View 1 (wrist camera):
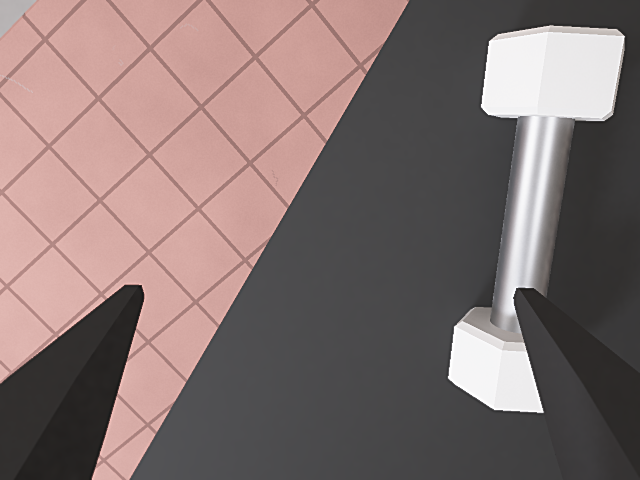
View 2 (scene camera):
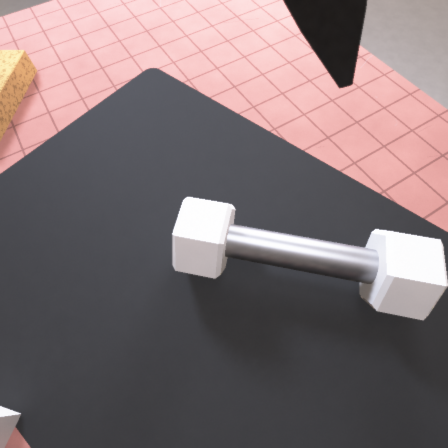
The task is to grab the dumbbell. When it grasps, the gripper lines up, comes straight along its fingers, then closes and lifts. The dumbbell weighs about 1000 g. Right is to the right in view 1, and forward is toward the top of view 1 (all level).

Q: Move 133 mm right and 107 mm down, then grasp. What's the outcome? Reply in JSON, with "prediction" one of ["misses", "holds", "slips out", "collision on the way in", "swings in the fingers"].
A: {"prediction": "holds"}

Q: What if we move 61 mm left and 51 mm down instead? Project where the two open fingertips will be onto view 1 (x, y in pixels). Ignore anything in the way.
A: [31, 246] and [301, 248]

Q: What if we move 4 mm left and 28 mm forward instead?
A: [120, 188] and [508, 190]

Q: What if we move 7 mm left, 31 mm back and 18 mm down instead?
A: [149, 364] and [465, 367]
